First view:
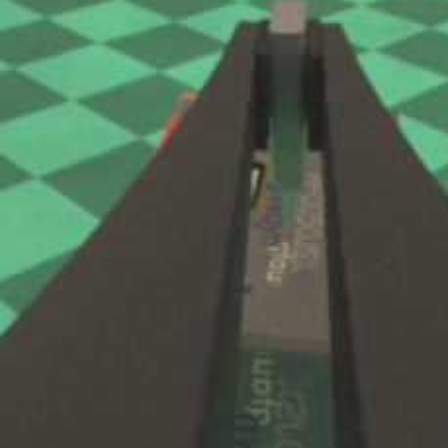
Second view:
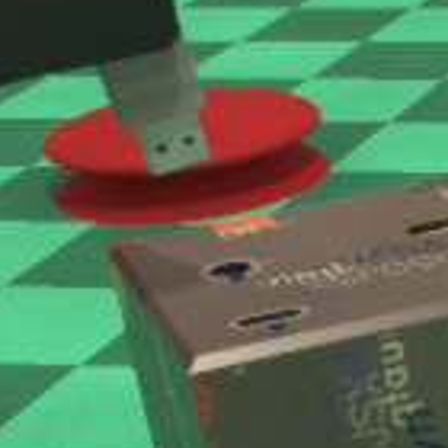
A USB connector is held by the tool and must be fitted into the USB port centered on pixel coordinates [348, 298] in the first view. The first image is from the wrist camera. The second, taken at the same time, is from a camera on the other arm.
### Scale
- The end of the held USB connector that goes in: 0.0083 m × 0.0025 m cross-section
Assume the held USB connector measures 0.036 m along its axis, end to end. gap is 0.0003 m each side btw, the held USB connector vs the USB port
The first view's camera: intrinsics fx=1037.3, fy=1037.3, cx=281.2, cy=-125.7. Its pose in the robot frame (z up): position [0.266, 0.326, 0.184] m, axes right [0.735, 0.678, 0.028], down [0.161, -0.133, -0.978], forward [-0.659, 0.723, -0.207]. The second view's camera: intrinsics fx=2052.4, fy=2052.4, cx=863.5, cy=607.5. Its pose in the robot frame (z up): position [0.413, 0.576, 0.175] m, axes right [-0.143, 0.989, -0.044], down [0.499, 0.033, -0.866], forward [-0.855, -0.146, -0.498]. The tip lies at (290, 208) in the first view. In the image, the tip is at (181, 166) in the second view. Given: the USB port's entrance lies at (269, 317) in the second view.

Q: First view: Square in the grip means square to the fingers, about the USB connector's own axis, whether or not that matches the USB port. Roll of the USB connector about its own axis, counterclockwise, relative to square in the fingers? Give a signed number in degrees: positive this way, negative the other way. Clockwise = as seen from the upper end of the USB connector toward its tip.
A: -3
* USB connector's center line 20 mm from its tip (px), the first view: (289, 103)

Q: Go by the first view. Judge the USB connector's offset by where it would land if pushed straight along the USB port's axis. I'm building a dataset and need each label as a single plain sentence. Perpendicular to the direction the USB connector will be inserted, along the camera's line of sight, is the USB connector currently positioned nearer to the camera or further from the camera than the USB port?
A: It is positioned nearer to the camera.
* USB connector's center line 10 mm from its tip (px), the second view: (155, 94)
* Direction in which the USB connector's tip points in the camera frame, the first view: [0.01, 0.95, 0.32]
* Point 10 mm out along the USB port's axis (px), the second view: (255, 247)
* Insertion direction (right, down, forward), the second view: [0.04, 0.87, 0.50]
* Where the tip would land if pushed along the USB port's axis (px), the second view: (211, 303)

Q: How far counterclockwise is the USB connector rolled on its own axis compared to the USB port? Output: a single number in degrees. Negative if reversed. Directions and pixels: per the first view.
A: 2
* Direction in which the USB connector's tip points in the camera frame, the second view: [0.17, 0.84, 0.52]
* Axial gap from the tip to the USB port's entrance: 19 mm
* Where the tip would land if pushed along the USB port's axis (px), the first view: (286, 312)

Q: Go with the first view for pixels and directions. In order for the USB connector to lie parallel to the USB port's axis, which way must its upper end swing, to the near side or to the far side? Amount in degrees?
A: 7 degrees to the far side

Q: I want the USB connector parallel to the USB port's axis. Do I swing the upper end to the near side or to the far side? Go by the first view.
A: Far side

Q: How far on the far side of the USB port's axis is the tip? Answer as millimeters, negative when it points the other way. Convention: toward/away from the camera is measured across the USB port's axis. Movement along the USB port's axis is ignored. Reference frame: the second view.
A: 9

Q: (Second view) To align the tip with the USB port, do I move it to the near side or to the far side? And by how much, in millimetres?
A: 9 mm to the near side

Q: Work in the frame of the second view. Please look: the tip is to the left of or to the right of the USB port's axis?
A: Left

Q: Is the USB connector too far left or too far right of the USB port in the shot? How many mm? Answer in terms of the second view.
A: Left, 7 mm
